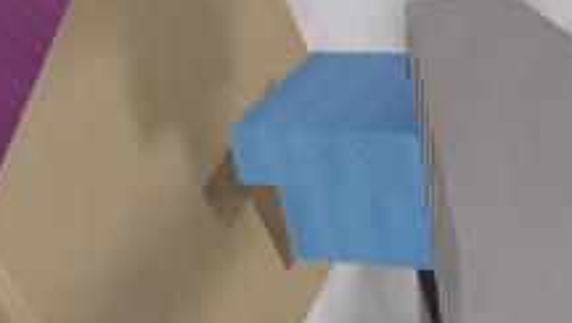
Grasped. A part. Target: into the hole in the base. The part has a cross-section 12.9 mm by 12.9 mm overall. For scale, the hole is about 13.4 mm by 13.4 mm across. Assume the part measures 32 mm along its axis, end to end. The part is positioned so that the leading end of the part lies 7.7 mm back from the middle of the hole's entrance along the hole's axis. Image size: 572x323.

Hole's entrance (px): [270, 193]
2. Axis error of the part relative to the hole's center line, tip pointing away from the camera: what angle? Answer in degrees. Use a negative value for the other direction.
-2
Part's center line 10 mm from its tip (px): [411, 174]
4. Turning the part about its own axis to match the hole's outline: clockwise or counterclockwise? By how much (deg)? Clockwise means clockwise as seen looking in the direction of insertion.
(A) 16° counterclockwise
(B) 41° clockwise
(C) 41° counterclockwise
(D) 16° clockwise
A
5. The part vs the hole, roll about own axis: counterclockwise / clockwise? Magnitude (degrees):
16° clockwise
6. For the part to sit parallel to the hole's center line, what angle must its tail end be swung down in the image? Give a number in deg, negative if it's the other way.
-2
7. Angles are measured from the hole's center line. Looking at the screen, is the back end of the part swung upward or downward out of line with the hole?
downward
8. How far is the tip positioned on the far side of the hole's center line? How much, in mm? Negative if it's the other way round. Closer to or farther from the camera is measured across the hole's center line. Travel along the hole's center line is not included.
-10
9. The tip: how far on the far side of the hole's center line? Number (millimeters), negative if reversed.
-10
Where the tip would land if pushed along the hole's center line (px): [202, 166]
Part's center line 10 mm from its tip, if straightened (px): [410, 168]
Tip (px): [289, 167]
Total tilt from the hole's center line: 3°
